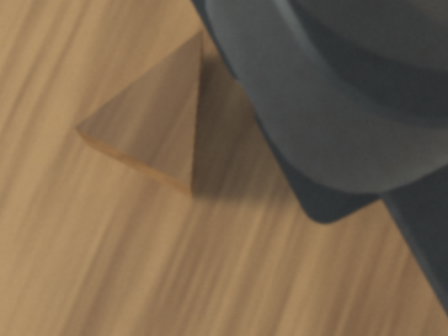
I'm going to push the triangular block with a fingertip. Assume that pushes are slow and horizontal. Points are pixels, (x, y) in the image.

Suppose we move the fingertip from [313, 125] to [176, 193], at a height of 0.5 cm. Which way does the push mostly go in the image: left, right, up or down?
left

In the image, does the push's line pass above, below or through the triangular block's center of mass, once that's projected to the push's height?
Below it

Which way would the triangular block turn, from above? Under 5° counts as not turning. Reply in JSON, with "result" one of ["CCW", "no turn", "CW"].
{"result": "CW"}
